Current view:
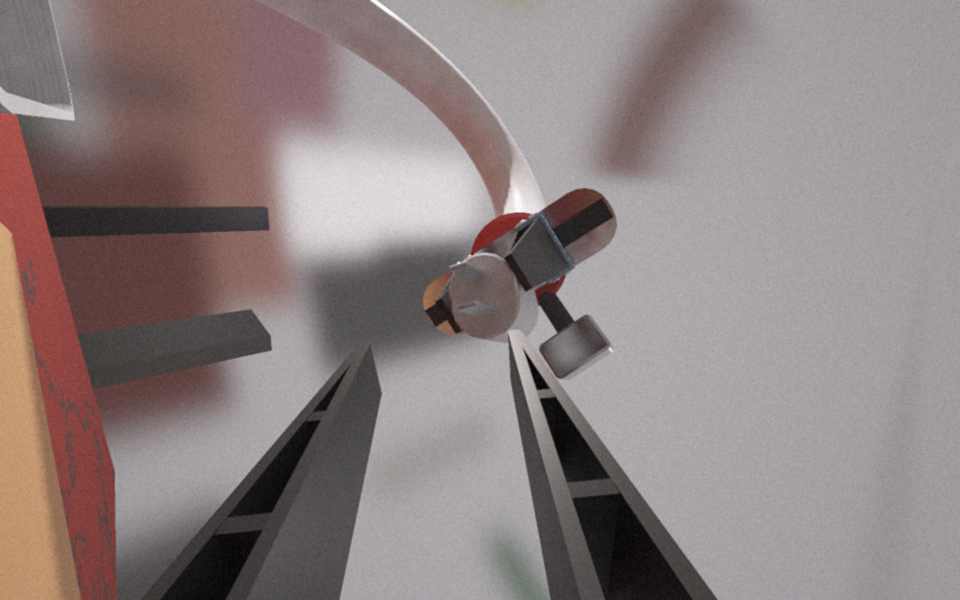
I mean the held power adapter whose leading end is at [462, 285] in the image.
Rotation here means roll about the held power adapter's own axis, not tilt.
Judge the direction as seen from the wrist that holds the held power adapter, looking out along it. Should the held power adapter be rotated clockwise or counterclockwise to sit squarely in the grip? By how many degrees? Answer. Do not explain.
15° clockwise
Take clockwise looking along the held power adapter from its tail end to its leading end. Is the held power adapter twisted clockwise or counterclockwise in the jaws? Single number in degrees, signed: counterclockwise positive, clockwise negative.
+15
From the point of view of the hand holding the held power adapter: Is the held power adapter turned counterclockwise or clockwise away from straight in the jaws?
Counterclockwise
